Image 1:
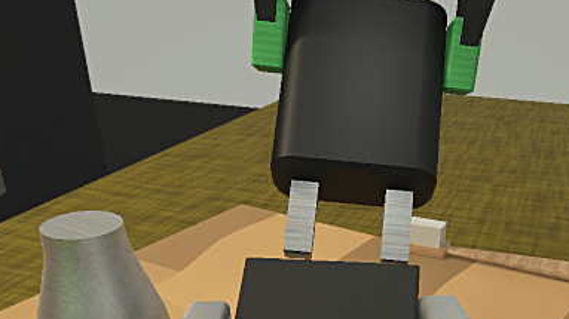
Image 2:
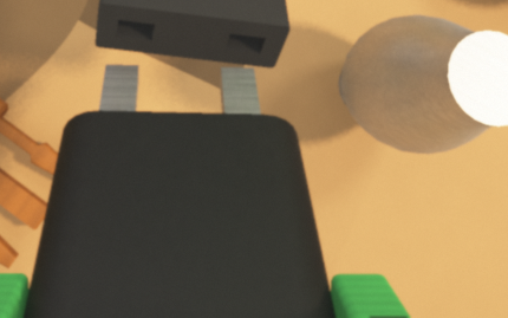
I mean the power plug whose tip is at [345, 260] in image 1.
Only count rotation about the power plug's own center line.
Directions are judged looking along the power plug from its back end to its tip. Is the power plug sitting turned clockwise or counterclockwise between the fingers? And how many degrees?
clockwise, 2°
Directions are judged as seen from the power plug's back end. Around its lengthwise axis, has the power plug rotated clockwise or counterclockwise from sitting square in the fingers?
clockwise
